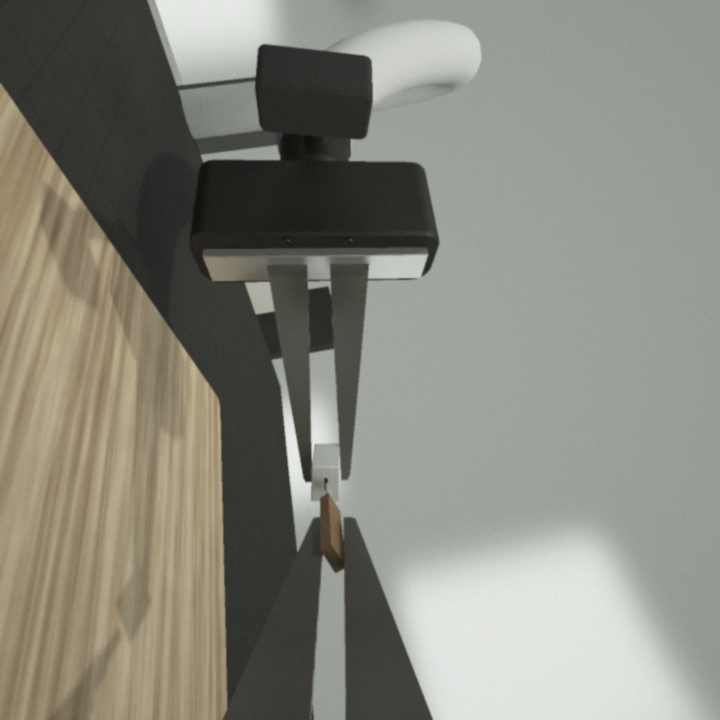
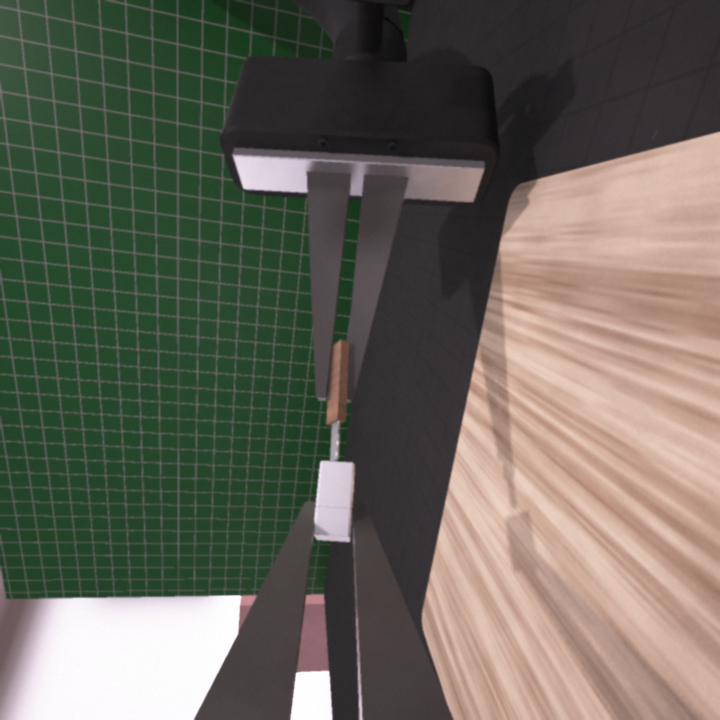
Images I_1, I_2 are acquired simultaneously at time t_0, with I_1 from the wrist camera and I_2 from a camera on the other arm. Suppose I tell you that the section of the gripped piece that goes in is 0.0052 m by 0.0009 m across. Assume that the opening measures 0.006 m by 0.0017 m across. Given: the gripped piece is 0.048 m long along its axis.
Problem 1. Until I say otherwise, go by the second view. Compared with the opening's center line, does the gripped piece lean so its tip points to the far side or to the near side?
far side
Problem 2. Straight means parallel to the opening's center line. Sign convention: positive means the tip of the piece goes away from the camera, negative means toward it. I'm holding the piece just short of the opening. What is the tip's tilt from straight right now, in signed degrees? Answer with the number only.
4
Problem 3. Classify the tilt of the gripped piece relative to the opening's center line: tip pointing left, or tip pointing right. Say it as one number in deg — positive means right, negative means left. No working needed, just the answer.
2
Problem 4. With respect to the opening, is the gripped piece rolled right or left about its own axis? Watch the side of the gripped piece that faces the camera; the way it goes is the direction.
right
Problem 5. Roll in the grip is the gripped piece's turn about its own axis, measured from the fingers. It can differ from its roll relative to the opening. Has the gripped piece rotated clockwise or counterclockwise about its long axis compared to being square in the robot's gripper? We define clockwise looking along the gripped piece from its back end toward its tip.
counterclockwise
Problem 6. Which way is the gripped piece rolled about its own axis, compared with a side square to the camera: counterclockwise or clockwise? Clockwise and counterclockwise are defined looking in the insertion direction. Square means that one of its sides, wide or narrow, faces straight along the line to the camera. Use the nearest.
counterclockwise
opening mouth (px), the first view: (325, 484)
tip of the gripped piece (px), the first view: (329, 488)
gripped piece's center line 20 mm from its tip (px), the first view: (330, 512)
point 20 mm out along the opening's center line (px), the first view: (324, 512)
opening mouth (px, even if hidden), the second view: (338, 467)
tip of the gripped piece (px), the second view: (334, 460)
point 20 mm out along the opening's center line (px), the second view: (342, 416)
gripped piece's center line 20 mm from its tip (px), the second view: (336, 408)
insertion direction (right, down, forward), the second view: [-0.06, 0.87, -0.49]
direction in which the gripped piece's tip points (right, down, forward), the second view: [-0.02, 0.91, -0.42]
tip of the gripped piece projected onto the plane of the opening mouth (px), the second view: (333, 467)
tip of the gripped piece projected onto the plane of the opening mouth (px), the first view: (329, 484)
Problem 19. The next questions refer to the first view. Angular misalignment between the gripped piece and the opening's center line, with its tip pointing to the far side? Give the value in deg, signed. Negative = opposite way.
4
